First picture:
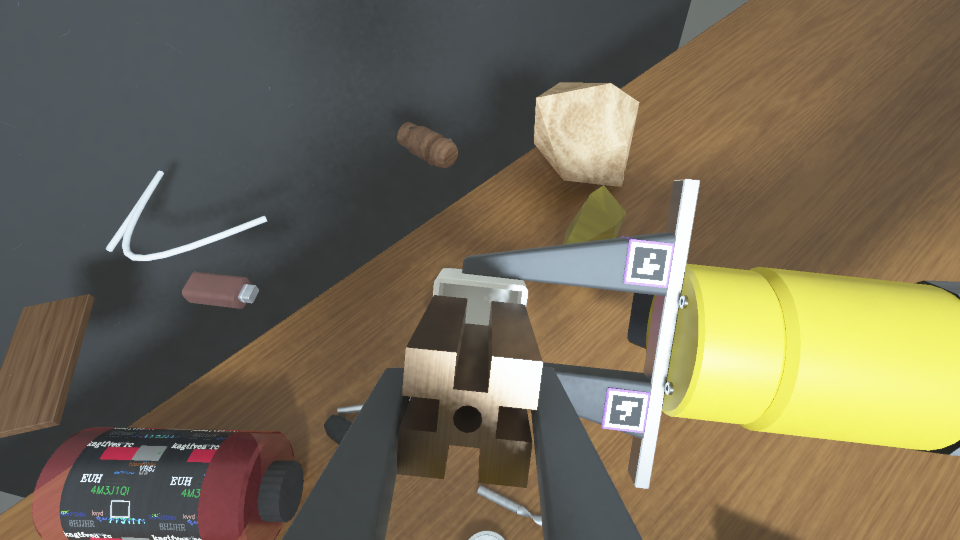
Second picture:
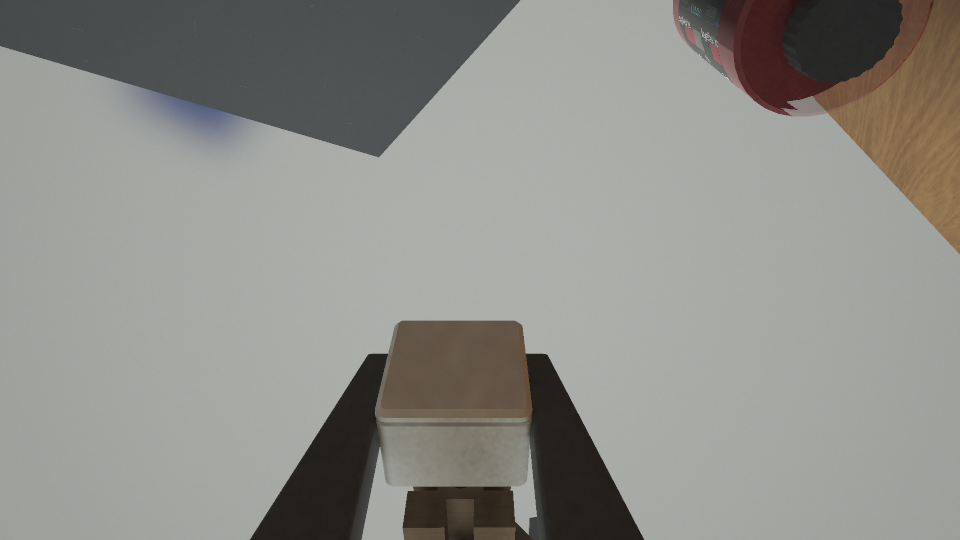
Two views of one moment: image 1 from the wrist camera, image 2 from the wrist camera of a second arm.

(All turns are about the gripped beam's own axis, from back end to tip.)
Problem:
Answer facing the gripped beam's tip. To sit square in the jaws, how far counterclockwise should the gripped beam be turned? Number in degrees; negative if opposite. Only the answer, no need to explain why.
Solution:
-7
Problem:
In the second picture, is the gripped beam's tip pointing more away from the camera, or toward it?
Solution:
toward
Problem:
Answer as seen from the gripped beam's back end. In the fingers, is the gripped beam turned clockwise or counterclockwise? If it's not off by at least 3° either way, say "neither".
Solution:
clockwise
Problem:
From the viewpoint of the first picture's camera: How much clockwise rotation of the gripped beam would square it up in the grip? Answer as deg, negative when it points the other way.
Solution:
-7
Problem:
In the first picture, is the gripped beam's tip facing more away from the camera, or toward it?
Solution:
away
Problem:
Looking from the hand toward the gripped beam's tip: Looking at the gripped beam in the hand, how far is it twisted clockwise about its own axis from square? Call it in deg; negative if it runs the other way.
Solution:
7
